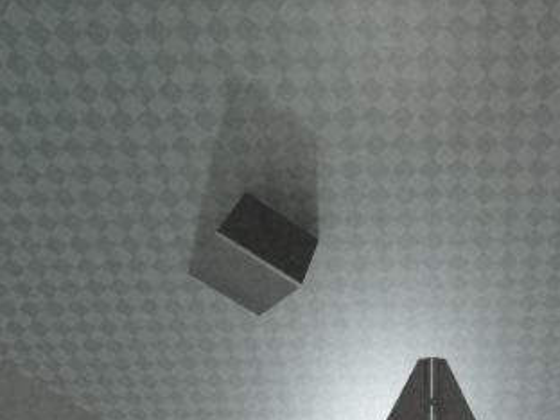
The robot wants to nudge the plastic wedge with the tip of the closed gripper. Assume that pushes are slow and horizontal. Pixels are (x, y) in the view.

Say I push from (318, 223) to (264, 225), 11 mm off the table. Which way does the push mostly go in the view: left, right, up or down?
left

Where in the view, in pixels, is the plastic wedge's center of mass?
(254, 258)

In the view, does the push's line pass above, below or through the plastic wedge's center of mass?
Above it

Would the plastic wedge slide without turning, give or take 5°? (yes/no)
no
